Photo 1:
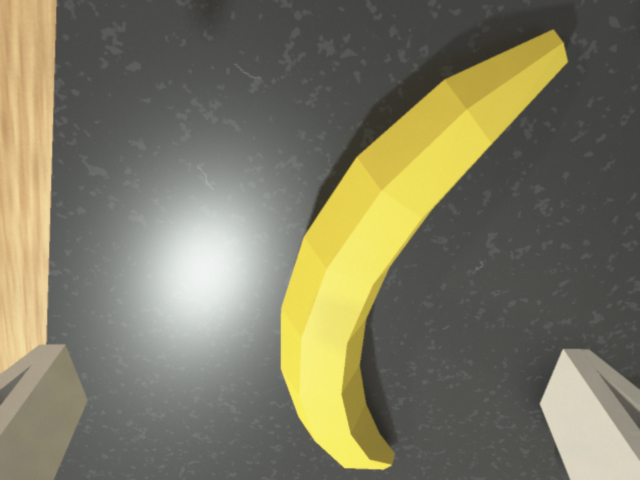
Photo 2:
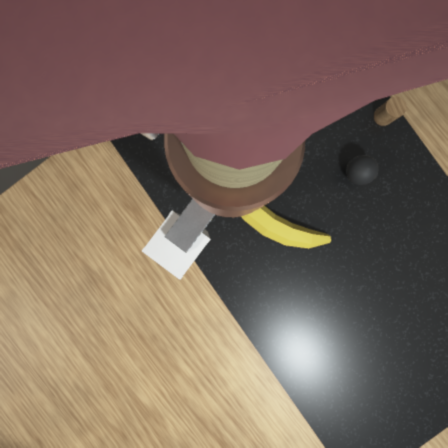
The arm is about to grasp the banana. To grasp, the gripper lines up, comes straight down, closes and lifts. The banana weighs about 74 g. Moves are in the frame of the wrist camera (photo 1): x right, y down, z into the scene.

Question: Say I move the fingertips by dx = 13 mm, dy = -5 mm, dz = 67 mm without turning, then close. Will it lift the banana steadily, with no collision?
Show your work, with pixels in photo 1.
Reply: Open fingertips: (218, 303) and (491, 305)
Their height above the table: 8 mm
Way in: clear.
The fingers overlap it by 16 mm from their tips.
Width at the pads: 30 mm
Once gripped, the pads press on it about 5° from head-on.
Weight: about 74 g
Center of mass: (355, 315), 11 mm horizontally from the middle of where it's gripped
The pads can hold that.
Answer: Yes.

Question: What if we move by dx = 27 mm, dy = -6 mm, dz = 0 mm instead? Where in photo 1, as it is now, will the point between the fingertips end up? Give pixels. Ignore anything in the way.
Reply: (453, 346)

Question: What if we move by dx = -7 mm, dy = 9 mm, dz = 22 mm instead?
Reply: (288, 388)

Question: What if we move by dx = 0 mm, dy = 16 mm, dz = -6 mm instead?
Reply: (314, 474)

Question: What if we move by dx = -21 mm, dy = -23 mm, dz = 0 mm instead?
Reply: (206, 258)

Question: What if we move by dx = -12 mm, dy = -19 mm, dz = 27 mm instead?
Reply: (269, 269)

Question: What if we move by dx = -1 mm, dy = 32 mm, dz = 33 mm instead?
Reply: (314, 460)

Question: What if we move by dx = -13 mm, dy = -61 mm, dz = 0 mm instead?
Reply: (247, 59)

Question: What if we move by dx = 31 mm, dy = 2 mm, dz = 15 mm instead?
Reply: (450, 363)
